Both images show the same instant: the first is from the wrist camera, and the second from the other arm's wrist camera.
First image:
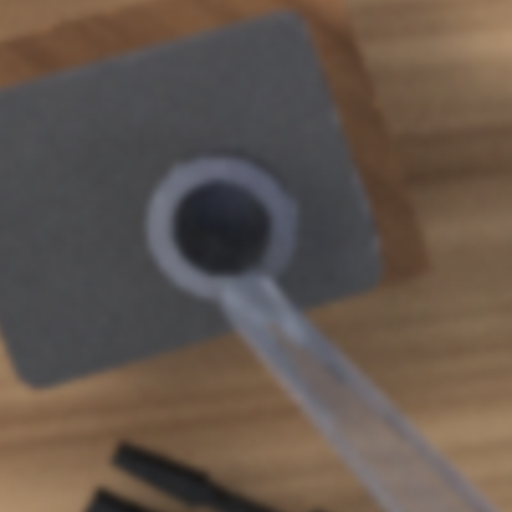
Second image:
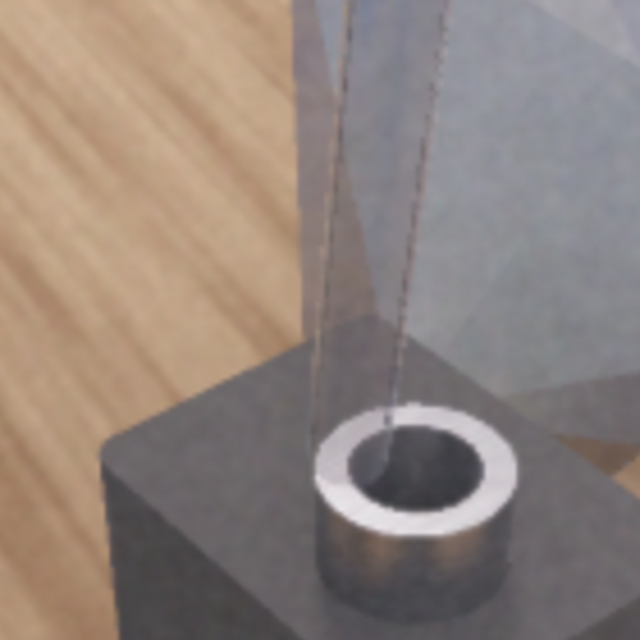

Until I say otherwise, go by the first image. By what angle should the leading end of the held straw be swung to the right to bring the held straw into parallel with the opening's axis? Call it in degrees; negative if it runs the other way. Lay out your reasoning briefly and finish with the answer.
Leading end at (250, 301)
50 mm back along its center line: (340, 401)
If it were straight, that would be at (229, 399)
The difference has a component of 109.7 px to the right
At about 11.3 px/mm, that's 109.7 / 11.3 = 9.7 mm
Its tail end leans asin(9.7 / 50) = 11° that way, so its leading end points to the left
Answer: 11
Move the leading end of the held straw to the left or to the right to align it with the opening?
left
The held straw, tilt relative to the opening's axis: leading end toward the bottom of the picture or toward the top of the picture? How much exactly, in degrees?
up, 1°
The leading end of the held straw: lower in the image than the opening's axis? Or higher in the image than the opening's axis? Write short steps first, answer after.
Leading end at (250, 301), opening at (221, 229)
Gap along the axis ≈ 6.1 mm
Pushed straight in, it lands at (252, 292)
Its miss has a component of 64.7 px toward the bottom of the picture
Scale that way ≈ 8.57 px/mm
Offset = 64.7 / 8.57 = 7.5 mm
Answer: lower
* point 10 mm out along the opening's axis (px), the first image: (217, 242)
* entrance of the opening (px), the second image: (415, 468)
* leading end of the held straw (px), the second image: (346, 455)
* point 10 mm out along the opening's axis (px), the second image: (420, 369)
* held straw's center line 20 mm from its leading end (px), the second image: (367, 269)
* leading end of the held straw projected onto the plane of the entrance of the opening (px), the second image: (346, 514)
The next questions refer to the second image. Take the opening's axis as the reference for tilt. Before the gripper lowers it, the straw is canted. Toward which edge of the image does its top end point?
Right
